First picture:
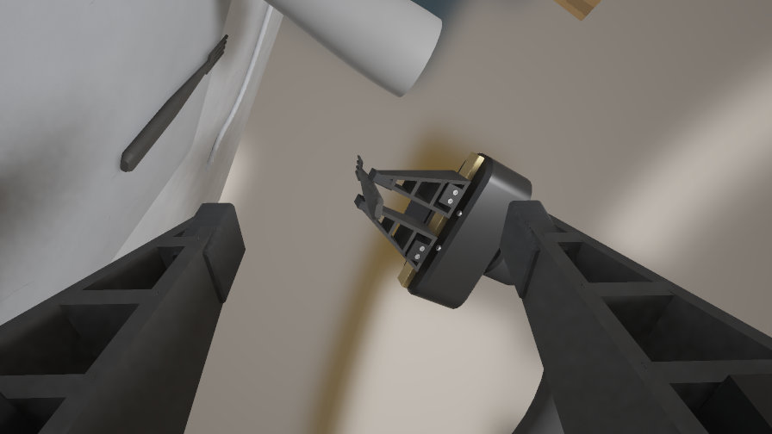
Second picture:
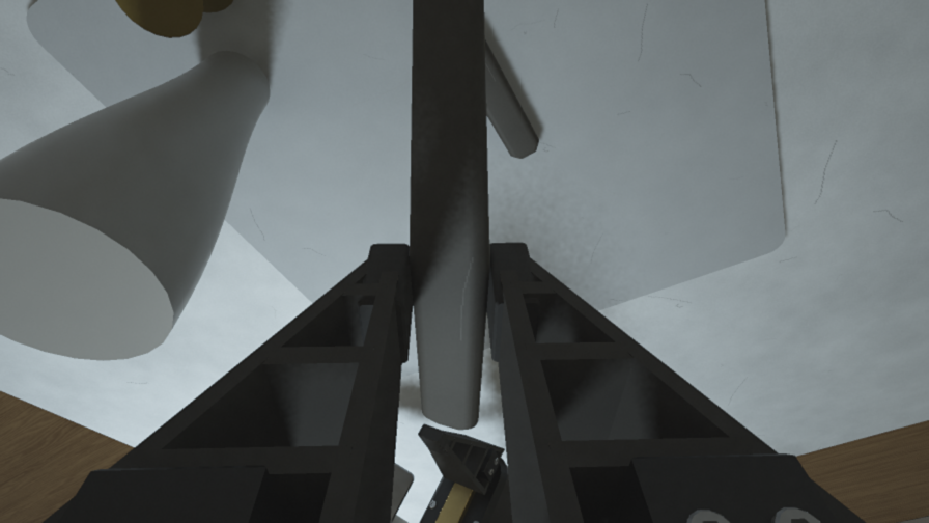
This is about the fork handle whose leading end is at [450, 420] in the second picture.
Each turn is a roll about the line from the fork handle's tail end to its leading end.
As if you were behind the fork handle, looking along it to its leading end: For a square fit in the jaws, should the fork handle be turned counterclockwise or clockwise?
Counterclockwise
